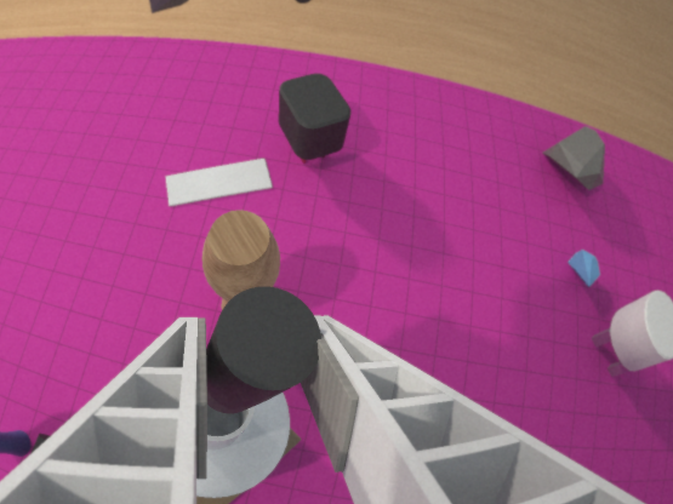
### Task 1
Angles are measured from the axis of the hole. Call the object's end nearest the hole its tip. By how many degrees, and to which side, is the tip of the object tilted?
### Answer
8° to the left
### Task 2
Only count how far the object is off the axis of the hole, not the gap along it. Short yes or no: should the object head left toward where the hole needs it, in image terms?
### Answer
Yes
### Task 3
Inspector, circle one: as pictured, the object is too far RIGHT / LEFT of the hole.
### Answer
Right
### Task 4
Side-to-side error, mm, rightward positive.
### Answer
2.5 mm
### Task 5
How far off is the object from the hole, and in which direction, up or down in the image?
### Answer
2.4 mm up
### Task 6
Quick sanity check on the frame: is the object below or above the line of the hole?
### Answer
Above
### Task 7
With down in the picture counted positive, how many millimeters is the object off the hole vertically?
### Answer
-2.4 mm
